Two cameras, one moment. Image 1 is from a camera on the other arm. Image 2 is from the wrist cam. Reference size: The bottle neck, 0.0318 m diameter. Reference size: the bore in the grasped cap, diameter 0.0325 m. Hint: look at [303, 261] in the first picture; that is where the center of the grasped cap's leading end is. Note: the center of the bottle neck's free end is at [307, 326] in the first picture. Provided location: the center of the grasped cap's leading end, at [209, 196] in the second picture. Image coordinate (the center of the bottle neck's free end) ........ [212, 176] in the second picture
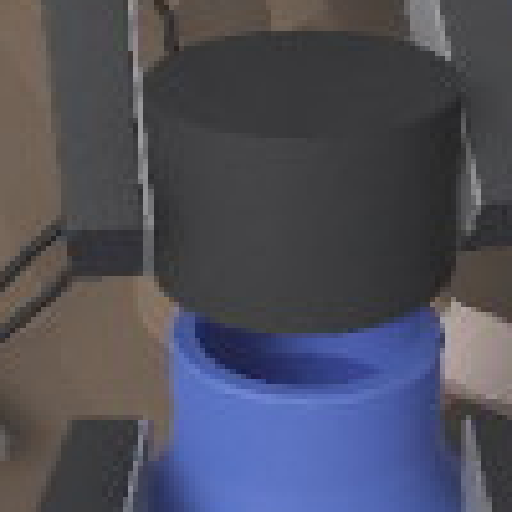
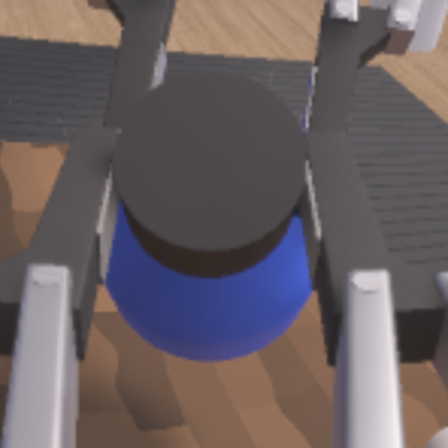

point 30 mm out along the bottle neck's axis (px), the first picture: [307, 81]
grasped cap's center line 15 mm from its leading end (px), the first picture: [302, 143]
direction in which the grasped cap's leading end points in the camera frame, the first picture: [0.01, 0.95, 0.32]
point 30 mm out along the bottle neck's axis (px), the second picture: [213, 122]
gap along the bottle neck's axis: 5.2 mm
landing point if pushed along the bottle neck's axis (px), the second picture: [209, 203]
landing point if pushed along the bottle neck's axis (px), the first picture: [303, 300]

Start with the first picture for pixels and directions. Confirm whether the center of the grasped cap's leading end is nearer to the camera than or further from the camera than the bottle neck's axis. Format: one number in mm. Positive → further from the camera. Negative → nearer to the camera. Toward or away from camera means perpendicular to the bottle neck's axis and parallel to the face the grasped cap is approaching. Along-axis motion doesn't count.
6.3

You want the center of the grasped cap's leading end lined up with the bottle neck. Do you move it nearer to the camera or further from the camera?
nearer
